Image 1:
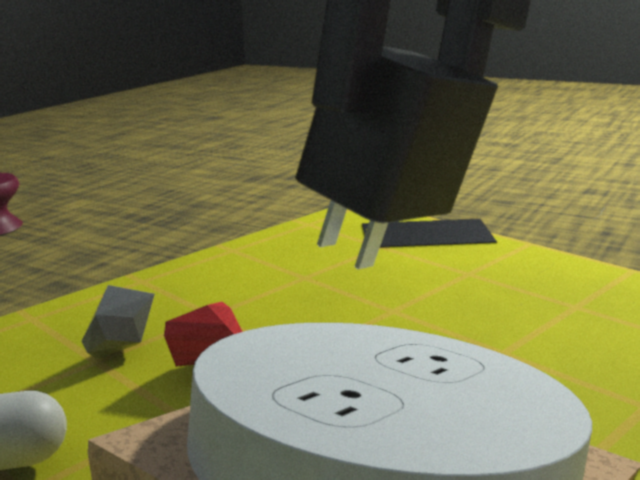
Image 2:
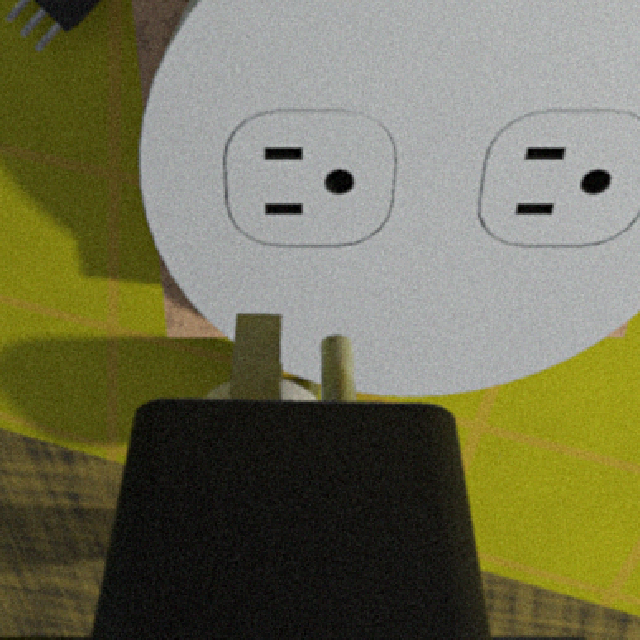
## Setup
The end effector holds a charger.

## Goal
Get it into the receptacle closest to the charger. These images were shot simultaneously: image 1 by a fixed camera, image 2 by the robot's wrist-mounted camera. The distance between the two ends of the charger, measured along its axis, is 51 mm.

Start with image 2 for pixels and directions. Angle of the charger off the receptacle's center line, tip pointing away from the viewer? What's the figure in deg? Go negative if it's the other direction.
-14
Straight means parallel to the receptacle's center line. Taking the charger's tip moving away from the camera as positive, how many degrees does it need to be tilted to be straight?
14°
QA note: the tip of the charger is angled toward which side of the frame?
Right
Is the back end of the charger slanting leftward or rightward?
It slants leftward.
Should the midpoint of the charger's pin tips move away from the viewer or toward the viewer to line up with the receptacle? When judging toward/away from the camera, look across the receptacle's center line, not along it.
Toward
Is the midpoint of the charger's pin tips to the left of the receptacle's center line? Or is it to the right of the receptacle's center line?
Left
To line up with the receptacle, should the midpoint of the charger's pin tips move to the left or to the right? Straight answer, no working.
Right
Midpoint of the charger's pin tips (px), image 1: [355, 254]
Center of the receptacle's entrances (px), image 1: [338, 399]
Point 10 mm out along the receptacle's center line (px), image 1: [342, 364]
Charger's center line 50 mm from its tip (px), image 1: [418, 66]
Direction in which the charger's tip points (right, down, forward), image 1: [-0.28, 0.90, 0.33]
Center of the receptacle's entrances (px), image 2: [309, 182]
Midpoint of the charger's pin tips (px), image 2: [296, 340]
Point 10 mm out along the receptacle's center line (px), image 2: [310, 210]
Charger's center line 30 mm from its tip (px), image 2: [292, 573]
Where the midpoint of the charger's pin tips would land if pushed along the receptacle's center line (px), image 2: [294, 191]
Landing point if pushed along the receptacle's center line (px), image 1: [338, 404]
